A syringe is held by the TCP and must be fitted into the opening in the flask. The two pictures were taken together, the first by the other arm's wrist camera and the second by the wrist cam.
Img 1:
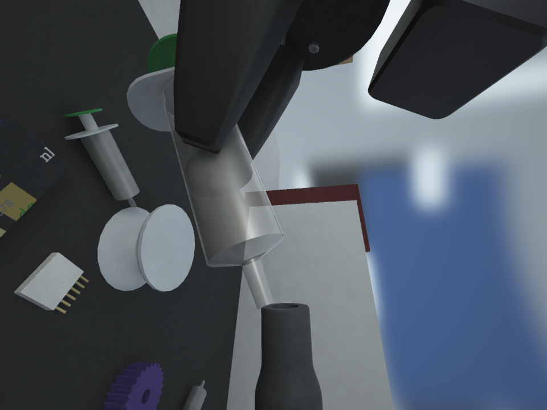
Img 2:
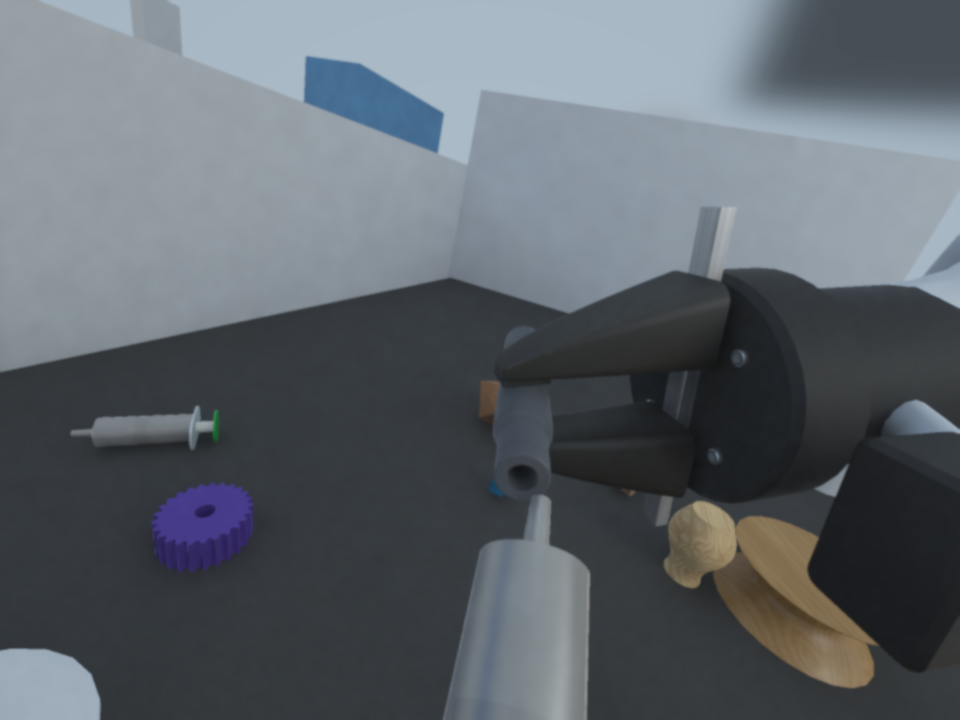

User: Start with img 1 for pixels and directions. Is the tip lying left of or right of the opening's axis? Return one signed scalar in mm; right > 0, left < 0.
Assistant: -5.0
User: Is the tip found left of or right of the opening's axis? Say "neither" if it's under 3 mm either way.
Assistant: left
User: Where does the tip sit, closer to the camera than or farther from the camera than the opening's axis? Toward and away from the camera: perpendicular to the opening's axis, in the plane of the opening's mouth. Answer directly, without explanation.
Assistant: closer
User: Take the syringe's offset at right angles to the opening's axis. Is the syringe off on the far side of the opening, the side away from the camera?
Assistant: No
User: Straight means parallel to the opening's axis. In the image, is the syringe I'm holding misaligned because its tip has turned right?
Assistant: Yes
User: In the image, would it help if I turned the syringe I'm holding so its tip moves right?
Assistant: No
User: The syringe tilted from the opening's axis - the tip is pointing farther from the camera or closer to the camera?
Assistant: closer
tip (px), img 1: [266, 305]
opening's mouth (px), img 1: [285, 306]
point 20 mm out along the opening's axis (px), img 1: [282, 233]
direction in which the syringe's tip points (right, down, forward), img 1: [0.36, 0.86, -0.36]
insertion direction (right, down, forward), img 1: [0.02, 0.96, -0.27]
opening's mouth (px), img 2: [522, 478]
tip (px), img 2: [541, 500]
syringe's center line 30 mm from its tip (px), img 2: [522, 652]
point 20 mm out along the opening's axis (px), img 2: [521, 547]
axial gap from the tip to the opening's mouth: 0.9 mm
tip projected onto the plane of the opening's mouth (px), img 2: [540, 497]
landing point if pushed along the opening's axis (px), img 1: [266, 309]
